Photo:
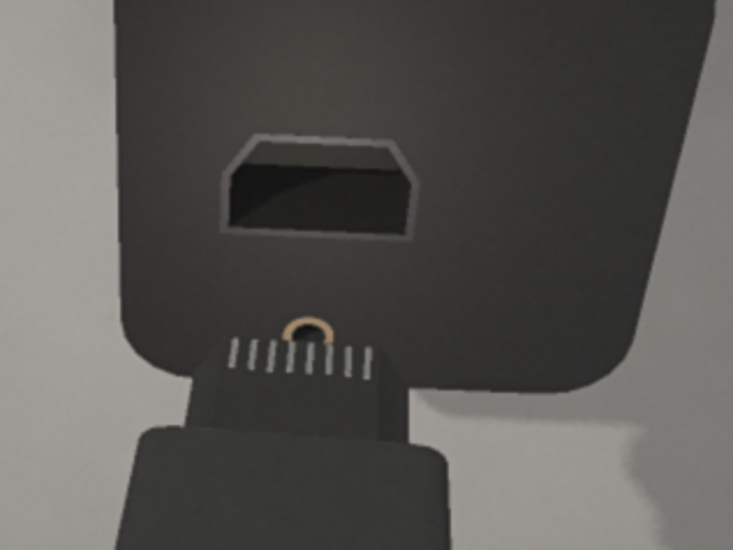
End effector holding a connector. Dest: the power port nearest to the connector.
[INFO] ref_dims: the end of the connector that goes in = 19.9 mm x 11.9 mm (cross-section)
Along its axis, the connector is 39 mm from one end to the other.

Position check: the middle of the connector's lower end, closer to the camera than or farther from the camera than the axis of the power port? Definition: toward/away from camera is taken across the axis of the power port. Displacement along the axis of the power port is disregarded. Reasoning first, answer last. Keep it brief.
Tip at (300, 386), power port at (320, 188)
Gap along the axis ≈ 30.0 mm
Pushed straight in, it lands at (300, 182)
Its miss has a component of 5.7 px closer to the camera
Scale that way ≈ 6.99 px/mm
Offset = 5.7 / 6.99 = 0.8 mm
So: closer
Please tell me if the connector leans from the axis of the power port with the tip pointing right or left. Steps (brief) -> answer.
Tip at (300, 386)
10 mm back along its center line: (292, 474)
If it were straight, that would be at (300, 474)
The difference has a component of 7.9 px left
At about 11.63 px/mm, that's 7.9 / 11.63 = 0.7 mm
Its tail end leans asin(0.7 / 10) = 4° that way, so its tip points right
So: right
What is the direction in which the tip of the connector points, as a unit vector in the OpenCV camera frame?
[0.08, -0.50, 0.86]
